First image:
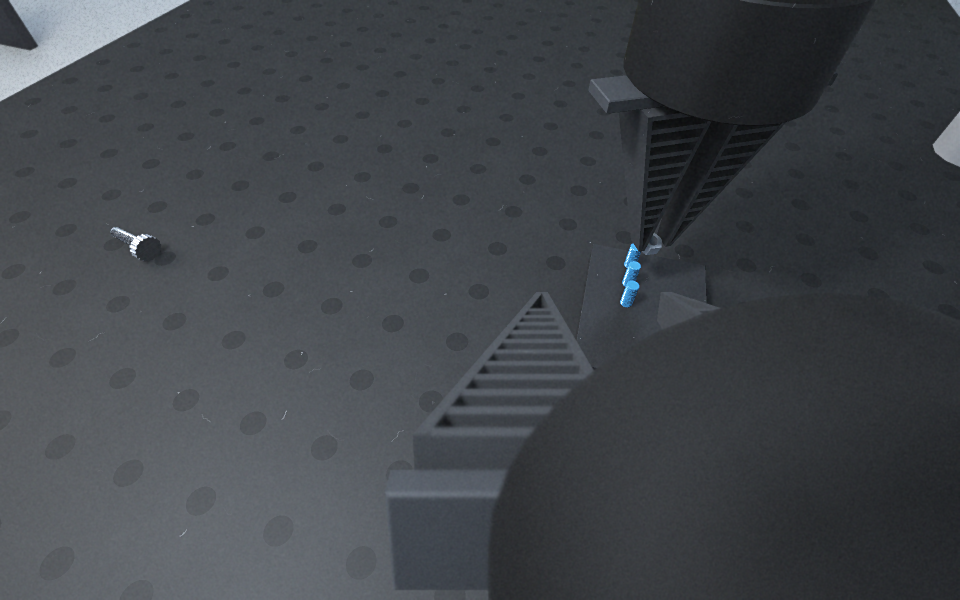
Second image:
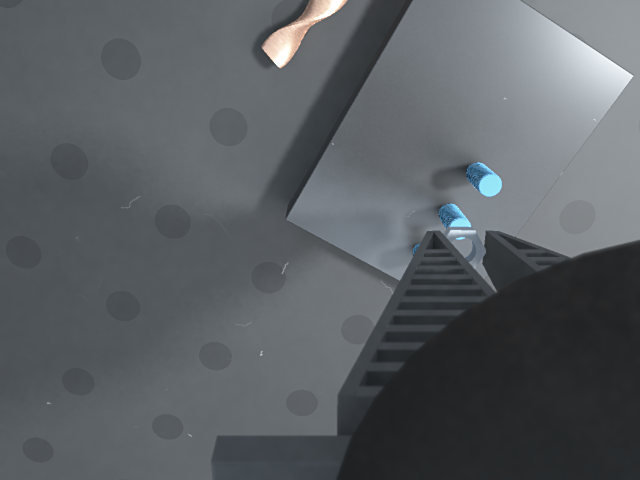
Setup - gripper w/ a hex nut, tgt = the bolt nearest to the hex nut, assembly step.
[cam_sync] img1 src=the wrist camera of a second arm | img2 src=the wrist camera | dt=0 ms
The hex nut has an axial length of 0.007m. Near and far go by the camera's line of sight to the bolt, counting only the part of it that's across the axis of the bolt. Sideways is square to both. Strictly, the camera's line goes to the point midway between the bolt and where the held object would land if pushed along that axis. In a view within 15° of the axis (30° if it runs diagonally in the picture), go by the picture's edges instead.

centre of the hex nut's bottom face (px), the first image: (646, 246)
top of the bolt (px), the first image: (635, 265)
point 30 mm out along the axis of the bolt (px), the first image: (648, 230)
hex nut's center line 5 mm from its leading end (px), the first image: (650, 241)
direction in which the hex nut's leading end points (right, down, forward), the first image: [-0.16, 0.53, 0.83]
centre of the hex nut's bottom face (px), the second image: (458, 246)
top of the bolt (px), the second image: (460, 229)
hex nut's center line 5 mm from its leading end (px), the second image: (461, 249)
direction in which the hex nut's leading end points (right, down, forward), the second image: [0.10, -0.20, 0.98]
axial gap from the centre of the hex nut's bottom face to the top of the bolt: 15 mm
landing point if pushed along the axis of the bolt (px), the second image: (448, 230)
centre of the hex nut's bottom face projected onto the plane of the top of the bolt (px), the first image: (640, 263)

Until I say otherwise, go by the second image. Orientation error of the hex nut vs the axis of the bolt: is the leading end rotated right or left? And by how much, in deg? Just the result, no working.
right, 6°

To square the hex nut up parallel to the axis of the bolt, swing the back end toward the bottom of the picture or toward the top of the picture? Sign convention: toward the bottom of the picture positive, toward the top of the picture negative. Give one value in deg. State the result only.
+9

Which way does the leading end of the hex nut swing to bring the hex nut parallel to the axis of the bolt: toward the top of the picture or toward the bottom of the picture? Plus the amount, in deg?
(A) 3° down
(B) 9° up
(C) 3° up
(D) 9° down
B

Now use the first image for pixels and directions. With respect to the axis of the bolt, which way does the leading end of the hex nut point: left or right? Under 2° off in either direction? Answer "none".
left

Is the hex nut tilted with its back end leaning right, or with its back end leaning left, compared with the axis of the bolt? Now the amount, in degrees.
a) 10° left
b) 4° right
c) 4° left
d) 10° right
d
